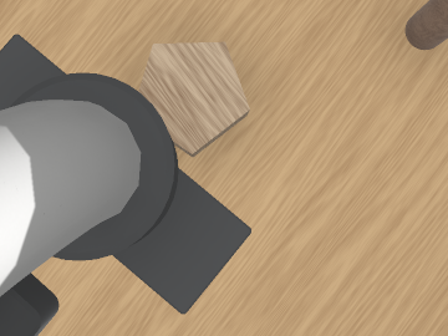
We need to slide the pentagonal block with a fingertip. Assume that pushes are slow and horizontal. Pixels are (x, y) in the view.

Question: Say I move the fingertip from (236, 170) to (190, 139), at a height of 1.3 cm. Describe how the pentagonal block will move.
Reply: It slides, and turns clockwise by about 30° (seen from above).
